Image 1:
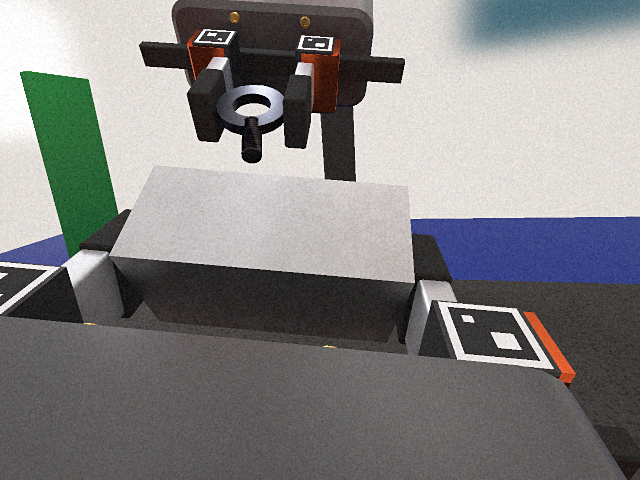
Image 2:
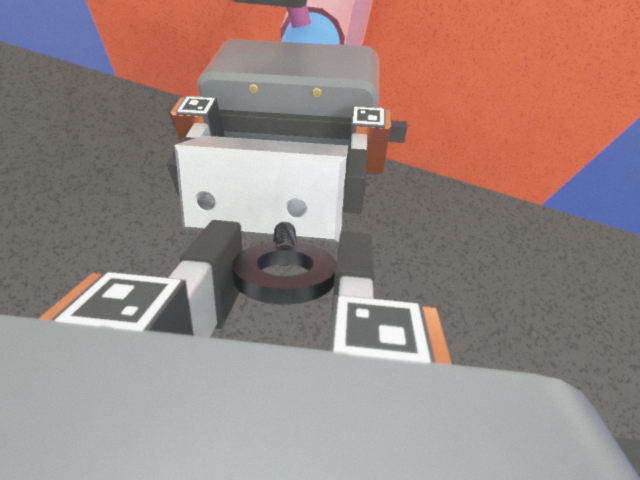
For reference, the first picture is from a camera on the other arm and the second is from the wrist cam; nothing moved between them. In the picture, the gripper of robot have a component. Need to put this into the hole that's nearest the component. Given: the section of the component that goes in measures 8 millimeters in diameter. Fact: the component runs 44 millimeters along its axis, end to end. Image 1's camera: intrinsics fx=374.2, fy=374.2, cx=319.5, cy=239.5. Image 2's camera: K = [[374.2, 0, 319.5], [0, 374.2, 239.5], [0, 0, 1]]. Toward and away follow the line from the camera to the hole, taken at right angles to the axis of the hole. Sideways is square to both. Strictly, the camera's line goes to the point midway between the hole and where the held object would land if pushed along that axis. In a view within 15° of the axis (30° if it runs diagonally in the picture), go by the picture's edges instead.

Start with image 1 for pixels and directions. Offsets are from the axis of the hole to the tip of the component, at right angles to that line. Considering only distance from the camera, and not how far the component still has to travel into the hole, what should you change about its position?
Move it farther from the camera

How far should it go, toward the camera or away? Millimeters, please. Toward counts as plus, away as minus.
-0.9 mm

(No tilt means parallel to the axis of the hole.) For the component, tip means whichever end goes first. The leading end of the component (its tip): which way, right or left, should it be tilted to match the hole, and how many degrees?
Left, 10°

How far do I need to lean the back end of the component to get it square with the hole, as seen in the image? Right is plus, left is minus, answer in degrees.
10°
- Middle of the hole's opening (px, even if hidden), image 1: [236, 216]
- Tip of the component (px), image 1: [251, 156]
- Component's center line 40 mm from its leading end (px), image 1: [252, 95]
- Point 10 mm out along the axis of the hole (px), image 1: [242, 194]
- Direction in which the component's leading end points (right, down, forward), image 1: [0.10, 0.81, -0.58]
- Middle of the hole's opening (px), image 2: [296, 209]
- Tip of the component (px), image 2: [284, 231]
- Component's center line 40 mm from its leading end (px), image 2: [285, 288]
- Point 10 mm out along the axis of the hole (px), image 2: [292, 216]
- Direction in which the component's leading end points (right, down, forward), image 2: [-0.09, -0.39, 0.92]
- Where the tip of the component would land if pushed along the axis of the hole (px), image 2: [297, 206]
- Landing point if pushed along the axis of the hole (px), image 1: [234, 214]
